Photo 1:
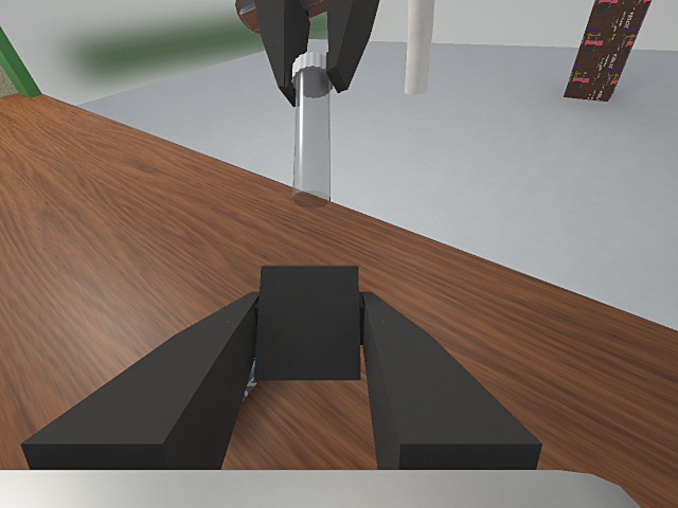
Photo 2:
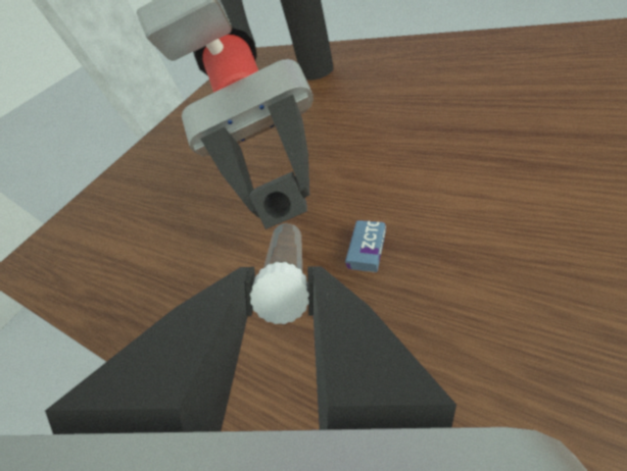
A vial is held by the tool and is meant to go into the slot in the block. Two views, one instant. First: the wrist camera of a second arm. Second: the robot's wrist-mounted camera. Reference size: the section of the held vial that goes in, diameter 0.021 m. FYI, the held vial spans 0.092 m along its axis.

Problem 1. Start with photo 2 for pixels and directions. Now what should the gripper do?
Shift the vial 10 mm left and 14 mm up in the image. Then guide it straight in.
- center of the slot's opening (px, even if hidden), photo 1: (315, 274)
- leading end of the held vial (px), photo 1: (311, 200)
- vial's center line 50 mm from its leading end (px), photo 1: (312, 124)
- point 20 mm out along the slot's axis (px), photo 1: (315, 233)
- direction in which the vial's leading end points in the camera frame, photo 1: [0.01, 0.95, -0.30]
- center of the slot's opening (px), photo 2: (277, 205)
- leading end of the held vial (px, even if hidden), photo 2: (286, 236)
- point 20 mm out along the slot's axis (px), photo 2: (275, 210)
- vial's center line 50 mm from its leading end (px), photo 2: (283, 263)
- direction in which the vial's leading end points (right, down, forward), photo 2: [-0.03, -0.28, 0.96]
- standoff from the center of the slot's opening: 45 mm
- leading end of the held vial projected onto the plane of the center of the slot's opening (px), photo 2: (289, 221)
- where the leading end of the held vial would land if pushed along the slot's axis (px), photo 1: (310, 281)
